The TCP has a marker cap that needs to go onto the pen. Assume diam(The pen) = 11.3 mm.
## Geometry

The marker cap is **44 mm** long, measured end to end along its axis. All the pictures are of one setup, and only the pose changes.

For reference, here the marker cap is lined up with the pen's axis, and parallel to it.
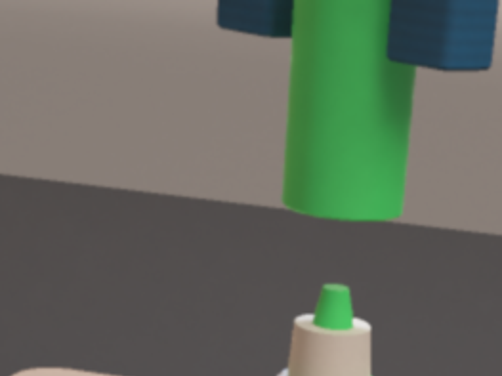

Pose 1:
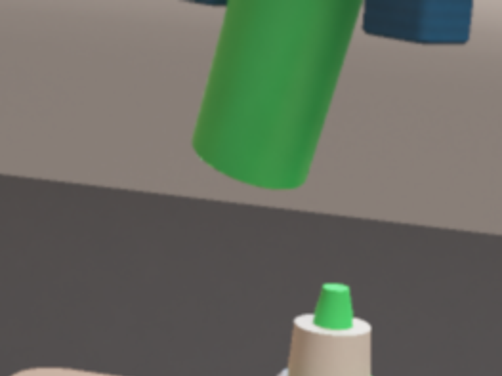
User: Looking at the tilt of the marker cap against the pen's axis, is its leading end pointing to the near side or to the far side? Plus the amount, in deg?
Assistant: Far side, 12.5°
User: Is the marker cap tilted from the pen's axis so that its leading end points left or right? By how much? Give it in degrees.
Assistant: Left, 13.2°
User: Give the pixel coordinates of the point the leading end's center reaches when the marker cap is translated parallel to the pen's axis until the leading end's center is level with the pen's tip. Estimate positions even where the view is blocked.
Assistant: [243, 267]

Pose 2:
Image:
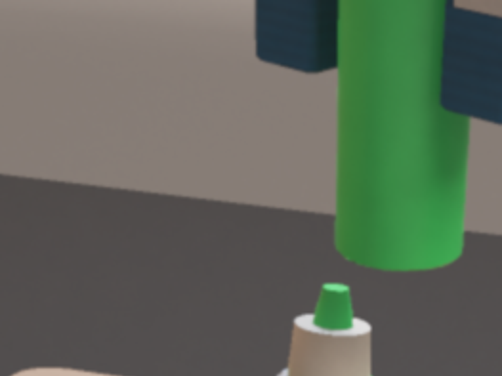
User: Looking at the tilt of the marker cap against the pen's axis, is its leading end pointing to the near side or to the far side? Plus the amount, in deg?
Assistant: Far side, 8.5°
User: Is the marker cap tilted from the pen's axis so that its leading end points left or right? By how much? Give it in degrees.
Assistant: Right, 3.4°
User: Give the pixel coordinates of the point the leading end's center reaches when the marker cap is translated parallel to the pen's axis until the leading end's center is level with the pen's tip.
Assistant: [392, 316]

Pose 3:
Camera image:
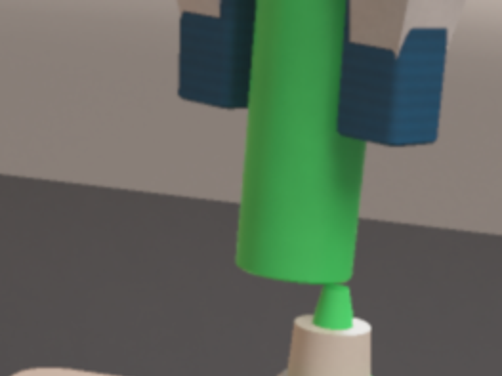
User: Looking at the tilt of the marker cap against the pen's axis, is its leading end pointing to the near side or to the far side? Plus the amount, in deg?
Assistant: Near side, 2.0°
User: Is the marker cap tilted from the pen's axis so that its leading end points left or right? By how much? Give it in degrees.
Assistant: Left, 1.8°
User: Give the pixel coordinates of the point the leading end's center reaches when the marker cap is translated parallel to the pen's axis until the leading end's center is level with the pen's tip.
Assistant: [293, 274]

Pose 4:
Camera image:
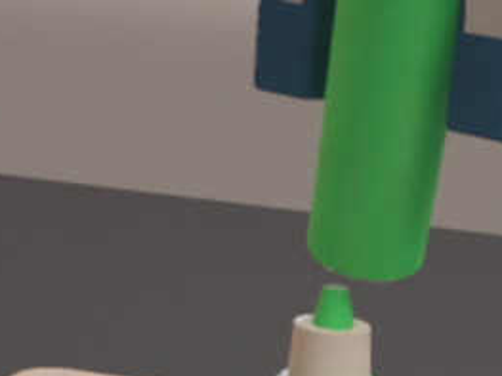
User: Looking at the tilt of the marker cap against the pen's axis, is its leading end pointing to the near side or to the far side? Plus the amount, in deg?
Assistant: Far side, 16.9°
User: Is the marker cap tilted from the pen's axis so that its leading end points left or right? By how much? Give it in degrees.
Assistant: Left, 3.3°
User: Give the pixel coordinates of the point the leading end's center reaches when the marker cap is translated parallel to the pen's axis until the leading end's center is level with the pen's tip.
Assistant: [362, 283]

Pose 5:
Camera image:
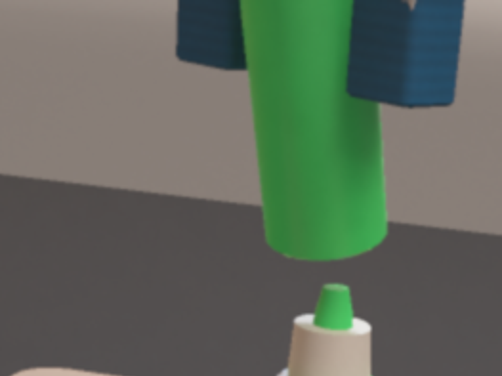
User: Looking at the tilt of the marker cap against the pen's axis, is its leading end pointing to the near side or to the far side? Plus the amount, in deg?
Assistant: Far side, 12.9°
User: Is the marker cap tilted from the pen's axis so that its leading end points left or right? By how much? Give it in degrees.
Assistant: Right, 8.5°
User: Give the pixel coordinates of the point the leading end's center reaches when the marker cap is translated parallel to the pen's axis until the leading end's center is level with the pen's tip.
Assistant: [322, 289]

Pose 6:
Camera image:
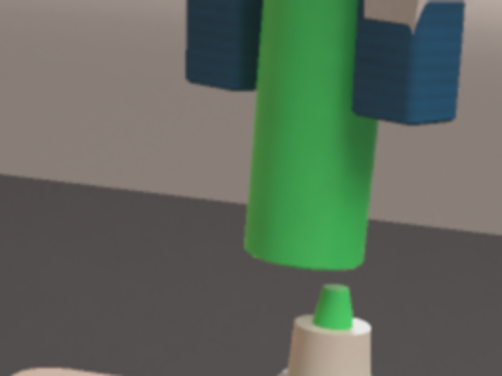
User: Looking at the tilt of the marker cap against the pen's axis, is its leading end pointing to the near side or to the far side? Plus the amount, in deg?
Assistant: Near side, 0.4°
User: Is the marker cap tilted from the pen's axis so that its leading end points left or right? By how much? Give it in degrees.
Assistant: Left, 1.6°
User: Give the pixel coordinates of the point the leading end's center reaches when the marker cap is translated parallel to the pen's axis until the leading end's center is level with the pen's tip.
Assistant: [301, 283]

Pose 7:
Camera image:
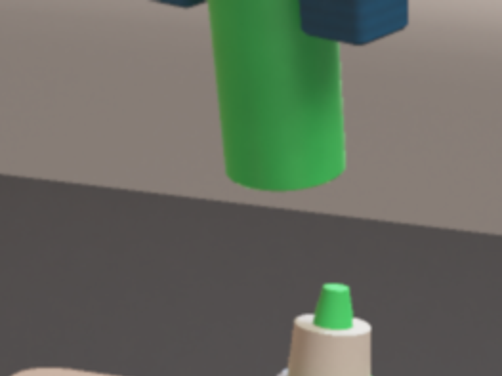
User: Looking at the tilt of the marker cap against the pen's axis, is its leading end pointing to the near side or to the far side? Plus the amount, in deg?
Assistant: Far side, 11.3°
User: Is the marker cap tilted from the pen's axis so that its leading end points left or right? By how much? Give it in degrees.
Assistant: Right, 7.8°
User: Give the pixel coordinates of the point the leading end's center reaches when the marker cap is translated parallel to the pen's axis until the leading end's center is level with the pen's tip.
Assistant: [279, 275]
